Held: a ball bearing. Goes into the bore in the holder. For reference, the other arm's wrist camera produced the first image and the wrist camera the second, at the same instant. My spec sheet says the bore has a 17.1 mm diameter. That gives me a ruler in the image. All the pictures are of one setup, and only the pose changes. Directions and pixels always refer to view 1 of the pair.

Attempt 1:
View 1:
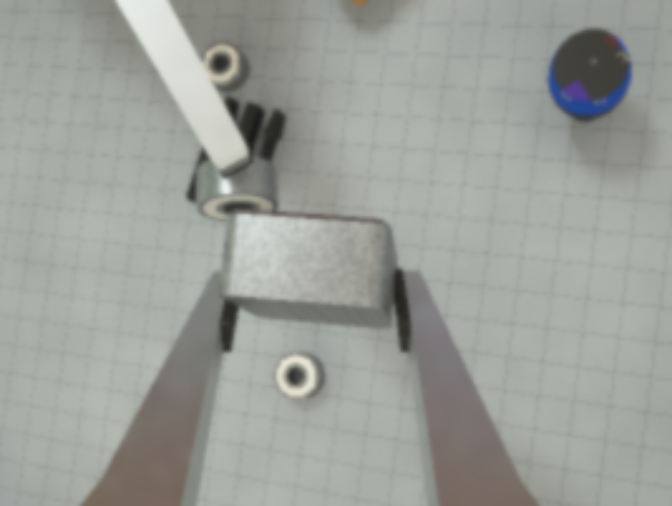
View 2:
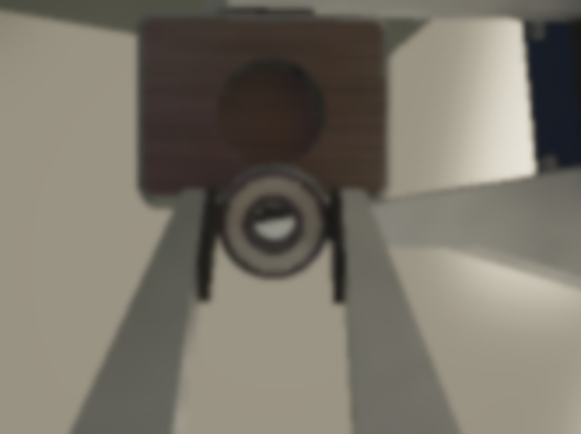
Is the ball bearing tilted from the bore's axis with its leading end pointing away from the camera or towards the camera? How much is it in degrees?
towards, 8°

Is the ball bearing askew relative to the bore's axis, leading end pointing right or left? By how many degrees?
right, 9°

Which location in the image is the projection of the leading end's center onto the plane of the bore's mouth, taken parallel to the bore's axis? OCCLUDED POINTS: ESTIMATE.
[235, 228]

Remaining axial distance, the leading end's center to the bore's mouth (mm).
4.2 mm

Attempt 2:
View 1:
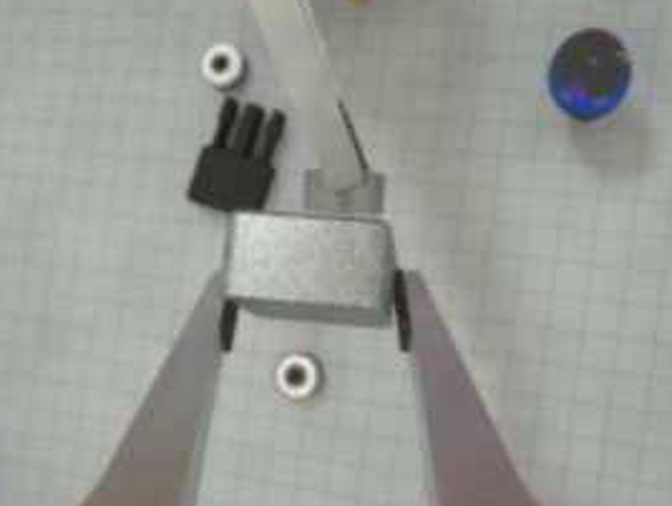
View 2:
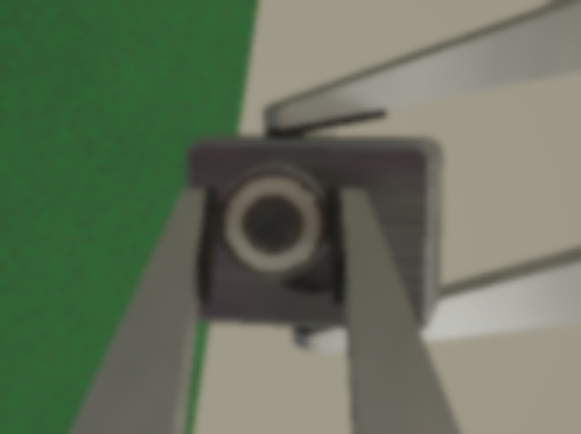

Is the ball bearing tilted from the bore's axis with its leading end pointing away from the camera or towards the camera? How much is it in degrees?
away, 11°

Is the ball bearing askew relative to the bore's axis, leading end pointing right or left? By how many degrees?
right, 2°

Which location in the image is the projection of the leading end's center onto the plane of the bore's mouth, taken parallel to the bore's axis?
[340, 240]

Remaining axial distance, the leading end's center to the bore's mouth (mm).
6.0 mm

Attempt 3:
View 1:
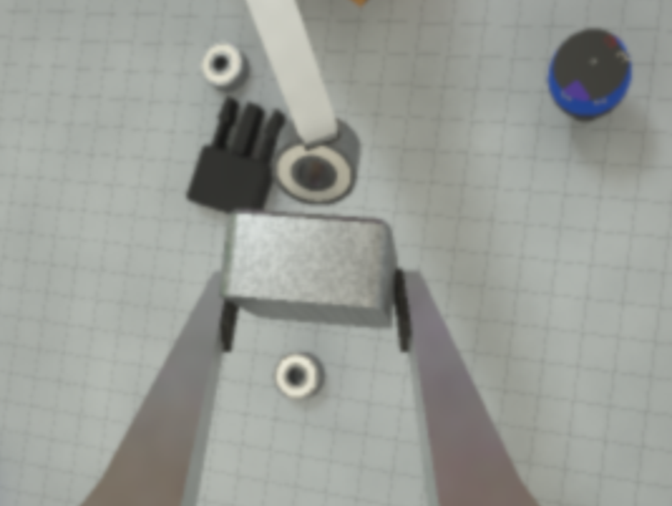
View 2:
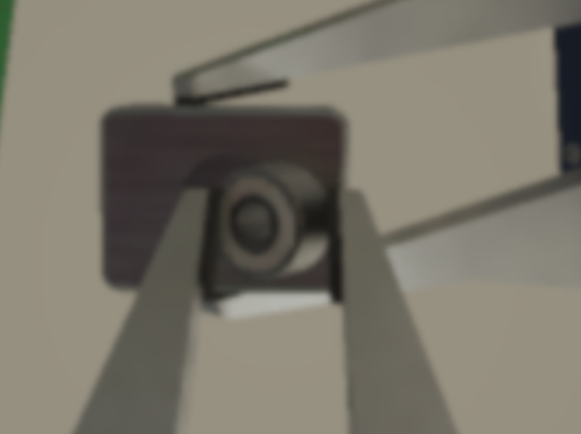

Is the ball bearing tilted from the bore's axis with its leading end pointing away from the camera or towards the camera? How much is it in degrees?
towards, 33°

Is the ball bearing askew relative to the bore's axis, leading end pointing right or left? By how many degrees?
left, 4°

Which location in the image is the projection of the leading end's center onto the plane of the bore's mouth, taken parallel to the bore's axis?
[308, 224]

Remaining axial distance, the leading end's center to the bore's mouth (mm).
9.9 mm

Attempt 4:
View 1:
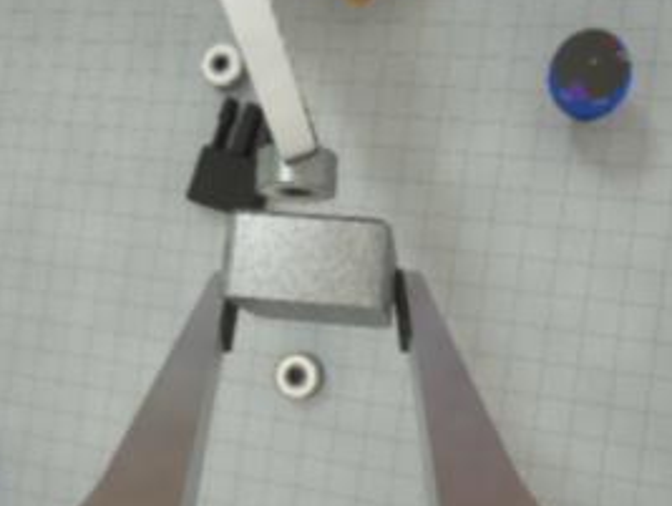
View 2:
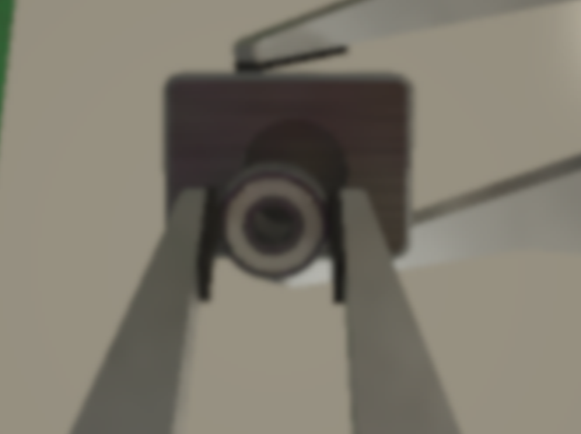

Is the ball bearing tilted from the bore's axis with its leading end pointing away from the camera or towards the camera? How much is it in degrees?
0°

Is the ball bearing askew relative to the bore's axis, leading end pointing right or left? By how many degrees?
right, 2°

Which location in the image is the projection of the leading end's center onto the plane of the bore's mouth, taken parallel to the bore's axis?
[291, 235]

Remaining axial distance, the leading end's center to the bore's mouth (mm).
9.0 mm
